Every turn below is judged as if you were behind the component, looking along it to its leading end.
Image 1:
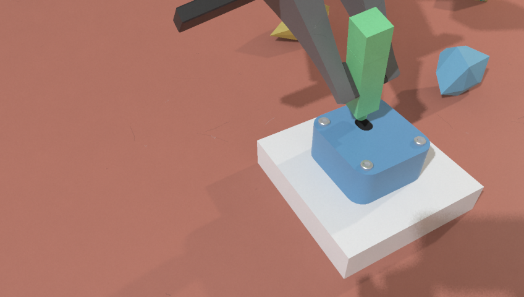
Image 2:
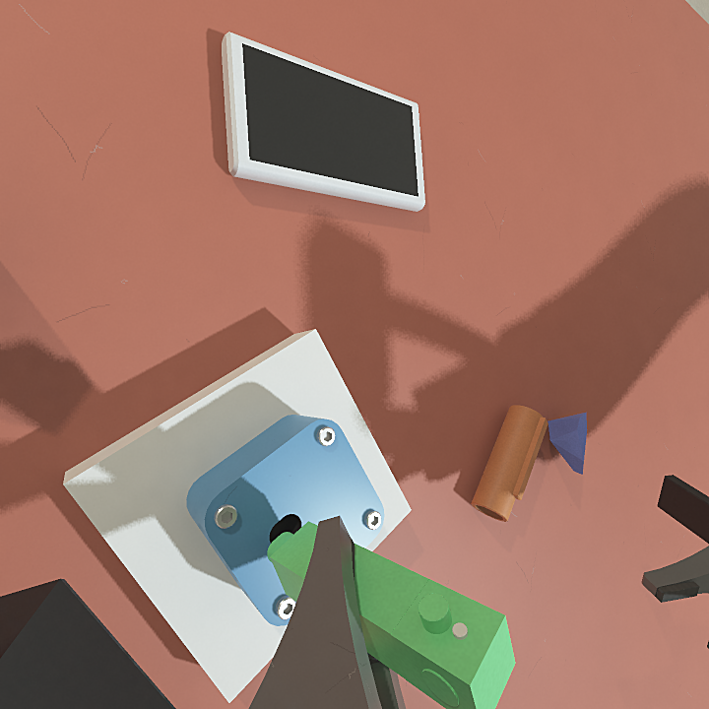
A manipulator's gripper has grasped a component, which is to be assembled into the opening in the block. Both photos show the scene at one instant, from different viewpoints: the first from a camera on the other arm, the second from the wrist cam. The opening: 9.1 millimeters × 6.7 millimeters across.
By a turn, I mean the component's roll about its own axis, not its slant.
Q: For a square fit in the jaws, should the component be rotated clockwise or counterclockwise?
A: counterclockwise
